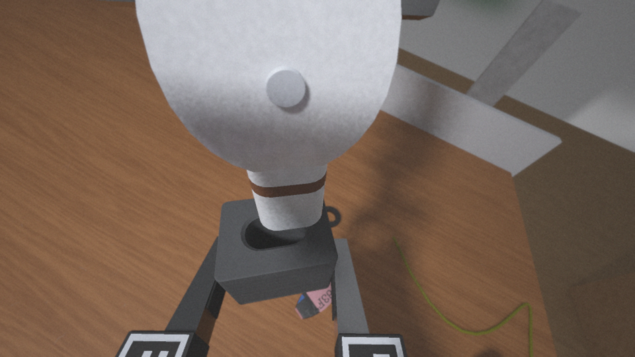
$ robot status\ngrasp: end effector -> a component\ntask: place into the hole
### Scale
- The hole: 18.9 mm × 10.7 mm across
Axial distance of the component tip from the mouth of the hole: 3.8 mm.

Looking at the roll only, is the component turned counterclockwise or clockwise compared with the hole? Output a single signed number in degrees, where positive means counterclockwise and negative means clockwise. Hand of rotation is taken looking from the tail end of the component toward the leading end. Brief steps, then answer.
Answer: Across its leading end, its midline runs from (262, 218) to (319, 210)
Matched to the hole, that would run from (262, 218) to (319, 210)
So it's rolled about 0°
=> 0
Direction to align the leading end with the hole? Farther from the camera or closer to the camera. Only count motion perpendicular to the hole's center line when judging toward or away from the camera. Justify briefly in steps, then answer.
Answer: Leading end at (291, 214), hole at (275, 228)
Gap along the axis ≈ 3.8 mm
Pushed straight in, it lands at (291, 220)
Its miss has a component of 5.2 px farther from the camera
Scale that way ≈ 2.86 px/mm
Offset = 5.2 / 2.86 = 1.8 mm
=> closer
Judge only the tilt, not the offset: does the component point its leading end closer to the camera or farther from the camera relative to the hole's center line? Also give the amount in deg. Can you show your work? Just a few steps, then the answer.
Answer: If it were straight, the component would be seen about 32° from end-on
It's seen about 33° from end-on
Its tail end leans 33 - 32 = 1° farther from the camera, so its leading end points closer to the camera
=> 1 deg closer
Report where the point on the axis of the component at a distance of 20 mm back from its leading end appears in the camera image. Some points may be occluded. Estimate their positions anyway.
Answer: (287, 167)
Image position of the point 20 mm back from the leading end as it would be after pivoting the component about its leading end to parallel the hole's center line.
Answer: (287, 169)
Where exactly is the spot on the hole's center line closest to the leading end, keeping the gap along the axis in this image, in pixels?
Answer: (274, 222)
